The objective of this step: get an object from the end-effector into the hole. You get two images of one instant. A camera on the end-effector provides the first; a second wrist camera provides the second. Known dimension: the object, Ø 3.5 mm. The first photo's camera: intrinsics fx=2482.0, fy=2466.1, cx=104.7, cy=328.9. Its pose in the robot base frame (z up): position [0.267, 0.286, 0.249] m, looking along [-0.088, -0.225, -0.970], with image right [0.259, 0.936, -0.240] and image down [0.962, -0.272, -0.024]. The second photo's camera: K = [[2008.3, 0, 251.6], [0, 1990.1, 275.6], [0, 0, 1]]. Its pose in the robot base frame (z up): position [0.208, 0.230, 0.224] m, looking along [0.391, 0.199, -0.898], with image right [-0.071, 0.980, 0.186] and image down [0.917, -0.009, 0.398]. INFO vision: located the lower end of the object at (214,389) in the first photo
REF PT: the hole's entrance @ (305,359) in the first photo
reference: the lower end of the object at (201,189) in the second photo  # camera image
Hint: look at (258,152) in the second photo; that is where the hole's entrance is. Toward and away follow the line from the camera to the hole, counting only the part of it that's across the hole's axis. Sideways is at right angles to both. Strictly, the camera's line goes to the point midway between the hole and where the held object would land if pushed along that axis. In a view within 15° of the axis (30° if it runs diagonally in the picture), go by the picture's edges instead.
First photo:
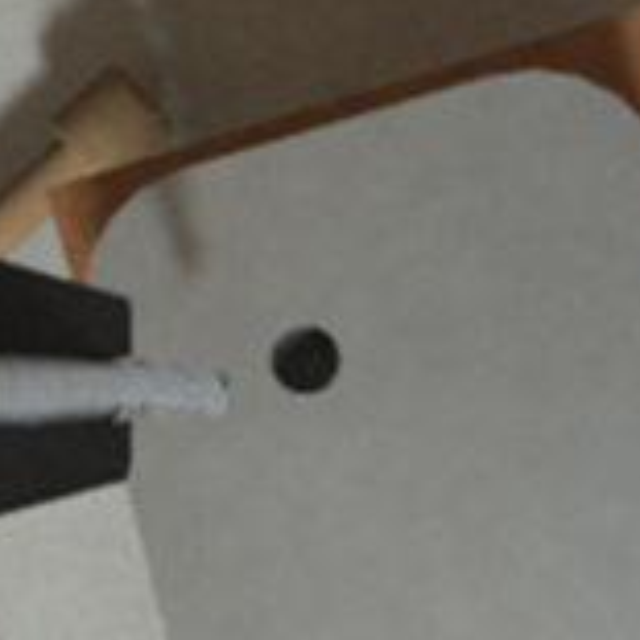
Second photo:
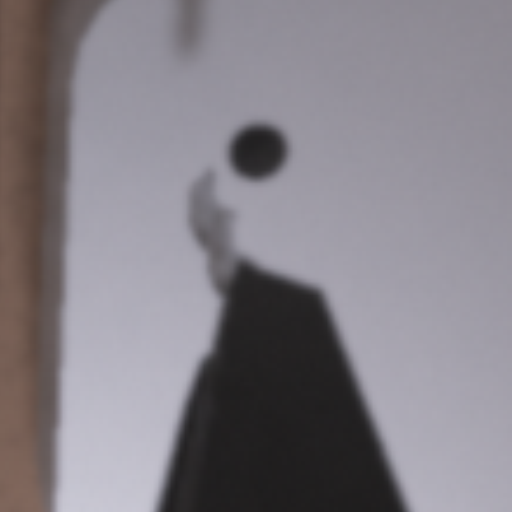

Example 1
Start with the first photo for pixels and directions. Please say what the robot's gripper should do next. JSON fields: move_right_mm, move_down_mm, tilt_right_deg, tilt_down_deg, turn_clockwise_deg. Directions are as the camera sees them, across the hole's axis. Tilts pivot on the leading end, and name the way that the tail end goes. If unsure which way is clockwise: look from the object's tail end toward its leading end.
{"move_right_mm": 4.9, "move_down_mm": -2.0, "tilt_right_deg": 1, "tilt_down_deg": 0, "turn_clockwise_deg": 0}
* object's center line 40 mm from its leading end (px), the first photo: (34,388)
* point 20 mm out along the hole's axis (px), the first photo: (249,355)
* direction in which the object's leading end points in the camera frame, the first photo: [0.26, 0.03, 0.96]
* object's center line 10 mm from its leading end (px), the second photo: (222,241)
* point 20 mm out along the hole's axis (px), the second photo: (315,255)
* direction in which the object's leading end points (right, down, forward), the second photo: [-0.17, -0.39, 0.91]
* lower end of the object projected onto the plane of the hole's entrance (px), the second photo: (187,160)
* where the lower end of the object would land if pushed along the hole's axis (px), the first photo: (232,389)

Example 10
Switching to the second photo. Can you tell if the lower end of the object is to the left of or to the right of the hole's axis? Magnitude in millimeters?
left, 4.9 mm

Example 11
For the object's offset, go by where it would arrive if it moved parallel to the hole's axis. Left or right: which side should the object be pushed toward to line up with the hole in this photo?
right
